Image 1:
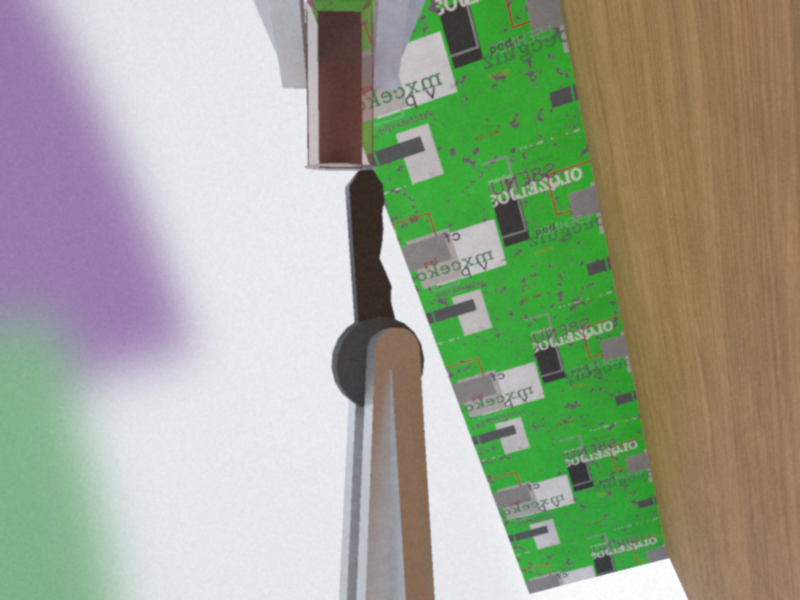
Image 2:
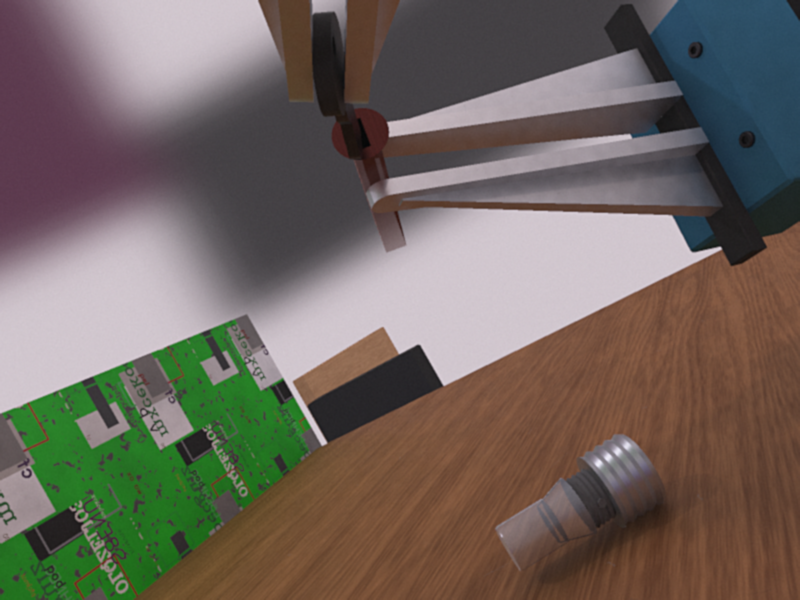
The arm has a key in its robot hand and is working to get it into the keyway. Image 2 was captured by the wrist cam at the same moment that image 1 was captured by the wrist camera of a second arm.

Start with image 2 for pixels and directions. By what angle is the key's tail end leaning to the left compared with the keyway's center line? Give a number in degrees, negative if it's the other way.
0

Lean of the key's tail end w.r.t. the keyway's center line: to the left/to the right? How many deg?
0 degrees

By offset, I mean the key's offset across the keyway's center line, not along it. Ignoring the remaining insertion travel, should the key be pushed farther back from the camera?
Yes.

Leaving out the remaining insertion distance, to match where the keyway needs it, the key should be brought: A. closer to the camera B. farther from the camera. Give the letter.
B

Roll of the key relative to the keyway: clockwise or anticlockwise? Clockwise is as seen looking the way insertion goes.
clockwise

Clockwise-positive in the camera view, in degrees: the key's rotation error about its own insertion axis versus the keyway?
18°

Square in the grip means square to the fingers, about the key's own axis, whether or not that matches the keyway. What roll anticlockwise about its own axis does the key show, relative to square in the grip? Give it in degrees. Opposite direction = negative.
1

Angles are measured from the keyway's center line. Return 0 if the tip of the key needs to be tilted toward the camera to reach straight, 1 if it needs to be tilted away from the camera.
0

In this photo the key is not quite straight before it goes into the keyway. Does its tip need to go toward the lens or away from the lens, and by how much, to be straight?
Toward the lens, 4°
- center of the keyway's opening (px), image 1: [340, 167]
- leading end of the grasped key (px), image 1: [365, 170]
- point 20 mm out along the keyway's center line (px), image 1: [341, 271]
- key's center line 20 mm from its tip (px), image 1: [372, 272]
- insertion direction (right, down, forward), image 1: [0.00, -1.00, -0.08]
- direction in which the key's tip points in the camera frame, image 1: [-0.06, -0.99, -0.08]
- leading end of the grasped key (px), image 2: [357, 152]
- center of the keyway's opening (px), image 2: [360, 133]
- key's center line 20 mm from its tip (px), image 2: [344, 112]
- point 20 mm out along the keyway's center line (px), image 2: [345, 86]
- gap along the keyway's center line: 0.3 mm
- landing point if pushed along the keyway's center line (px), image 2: [357, 153]
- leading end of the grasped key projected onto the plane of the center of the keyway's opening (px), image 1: [365, 168]
